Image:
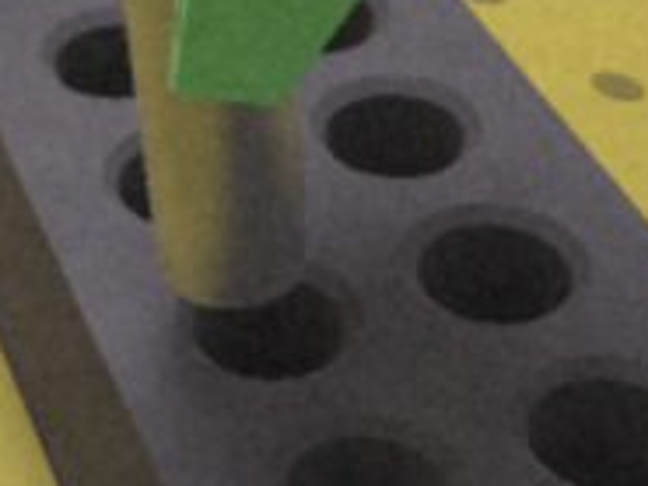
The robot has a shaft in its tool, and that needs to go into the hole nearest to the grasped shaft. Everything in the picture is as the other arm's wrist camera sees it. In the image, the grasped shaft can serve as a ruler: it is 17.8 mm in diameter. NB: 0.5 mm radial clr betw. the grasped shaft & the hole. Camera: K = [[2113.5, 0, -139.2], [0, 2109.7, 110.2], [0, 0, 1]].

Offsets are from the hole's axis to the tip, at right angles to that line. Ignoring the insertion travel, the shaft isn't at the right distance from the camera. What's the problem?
It's too close to the camera.

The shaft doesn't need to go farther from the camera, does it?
Yes, it does.

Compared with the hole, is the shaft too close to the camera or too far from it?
Too close

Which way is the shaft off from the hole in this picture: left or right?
left

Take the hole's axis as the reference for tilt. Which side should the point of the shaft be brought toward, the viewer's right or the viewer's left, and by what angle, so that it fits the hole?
The viewer's left, 4°

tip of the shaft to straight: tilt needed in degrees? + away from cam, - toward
-3°

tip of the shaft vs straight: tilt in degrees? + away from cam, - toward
+3°
